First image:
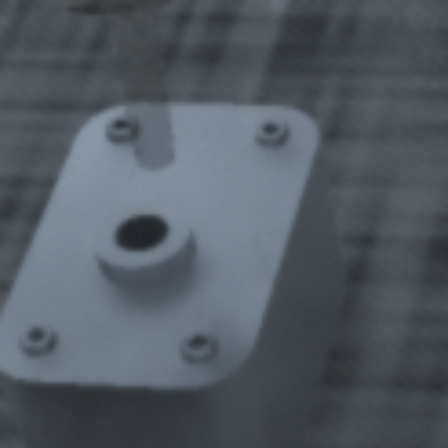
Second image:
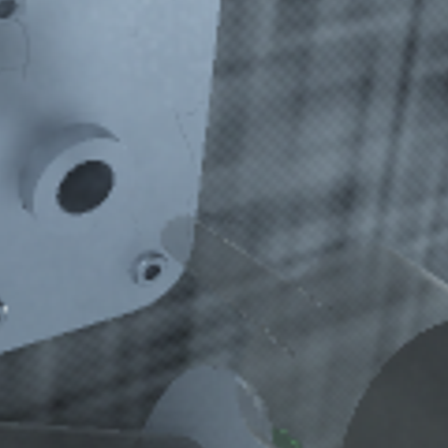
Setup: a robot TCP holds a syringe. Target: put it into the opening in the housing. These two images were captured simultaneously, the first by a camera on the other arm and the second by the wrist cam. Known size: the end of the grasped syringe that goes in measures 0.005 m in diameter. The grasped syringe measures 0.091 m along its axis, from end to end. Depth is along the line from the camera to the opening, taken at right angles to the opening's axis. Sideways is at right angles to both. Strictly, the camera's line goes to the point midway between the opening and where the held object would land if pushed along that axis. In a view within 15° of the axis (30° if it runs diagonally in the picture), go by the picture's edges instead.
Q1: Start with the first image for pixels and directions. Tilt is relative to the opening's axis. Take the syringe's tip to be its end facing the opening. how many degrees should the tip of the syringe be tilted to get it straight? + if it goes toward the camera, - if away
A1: -3°
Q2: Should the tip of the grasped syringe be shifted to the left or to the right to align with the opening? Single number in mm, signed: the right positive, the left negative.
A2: -3
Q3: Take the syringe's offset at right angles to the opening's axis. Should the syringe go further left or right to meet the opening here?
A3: left
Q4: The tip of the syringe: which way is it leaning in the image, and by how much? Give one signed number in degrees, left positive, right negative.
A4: 5°
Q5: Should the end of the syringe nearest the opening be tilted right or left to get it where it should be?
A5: right
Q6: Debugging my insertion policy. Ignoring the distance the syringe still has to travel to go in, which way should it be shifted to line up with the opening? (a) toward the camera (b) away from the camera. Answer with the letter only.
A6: b
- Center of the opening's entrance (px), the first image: (141, 232)
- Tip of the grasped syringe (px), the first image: (155, 158)
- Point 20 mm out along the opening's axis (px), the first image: (98, 82)
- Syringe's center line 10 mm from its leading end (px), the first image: (141, 75)
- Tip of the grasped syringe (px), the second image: (178, 233)
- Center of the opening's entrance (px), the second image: (85, 187)
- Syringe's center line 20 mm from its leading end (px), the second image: (309, 330)
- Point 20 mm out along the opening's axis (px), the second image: (195, 296)
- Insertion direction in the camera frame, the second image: [-0.68, -0.44, 0.59]
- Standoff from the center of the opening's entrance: 10 mm
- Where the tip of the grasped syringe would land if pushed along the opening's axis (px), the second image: (122, 179)
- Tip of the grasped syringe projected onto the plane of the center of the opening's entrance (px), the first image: (175, 235)
